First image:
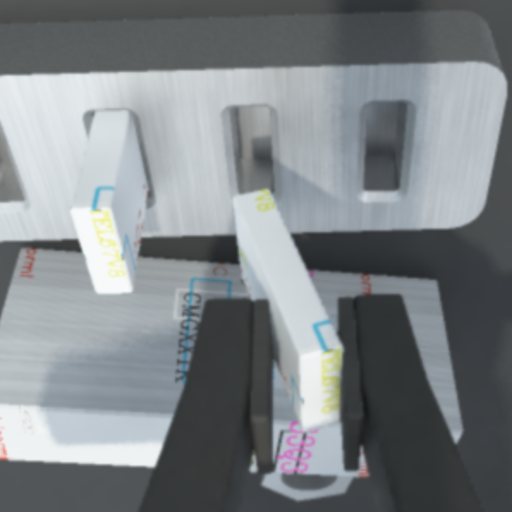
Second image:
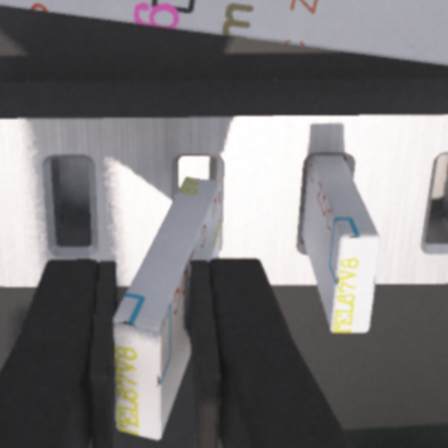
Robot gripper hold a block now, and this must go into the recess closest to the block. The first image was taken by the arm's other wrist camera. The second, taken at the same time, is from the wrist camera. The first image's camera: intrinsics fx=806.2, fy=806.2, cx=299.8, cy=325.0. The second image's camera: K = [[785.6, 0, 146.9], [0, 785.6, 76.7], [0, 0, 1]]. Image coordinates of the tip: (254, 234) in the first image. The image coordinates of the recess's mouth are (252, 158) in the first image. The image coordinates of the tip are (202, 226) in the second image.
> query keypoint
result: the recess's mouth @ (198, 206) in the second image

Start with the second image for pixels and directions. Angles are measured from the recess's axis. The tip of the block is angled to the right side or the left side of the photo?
It is angled to the right side.
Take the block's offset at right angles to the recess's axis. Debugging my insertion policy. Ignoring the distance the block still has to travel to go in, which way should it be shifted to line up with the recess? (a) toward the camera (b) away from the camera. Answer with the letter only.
b
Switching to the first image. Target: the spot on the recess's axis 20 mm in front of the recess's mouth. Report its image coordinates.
(250, 235)
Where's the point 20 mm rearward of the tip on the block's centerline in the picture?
(289, 316)
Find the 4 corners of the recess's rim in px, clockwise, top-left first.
(228, 112), (269, 110), (274, 199), (237, 200)
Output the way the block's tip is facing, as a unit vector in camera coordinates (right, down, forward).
[-0.31, -0.72, 0.62]
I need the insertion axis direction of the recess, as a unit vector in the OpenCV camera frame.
[-0.02, -0.76, 0.64]
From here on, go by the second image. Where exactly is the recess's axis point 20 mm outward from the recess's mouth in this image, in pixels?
(205, 274)
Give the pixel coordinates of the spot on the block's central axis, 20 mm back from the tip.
(169, 303)
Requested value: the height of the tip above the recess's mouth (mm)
14.2
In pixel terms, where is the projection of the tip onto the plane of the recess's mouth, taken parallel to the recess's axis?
(197, 182)
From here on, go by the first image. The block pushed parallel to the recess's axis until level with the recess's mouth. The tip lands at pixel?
(255, 180)
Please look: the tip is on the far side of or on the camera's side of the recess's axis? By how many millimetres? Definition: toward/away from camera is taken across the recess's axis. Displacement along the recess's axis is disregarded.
5.2 mm to the far side
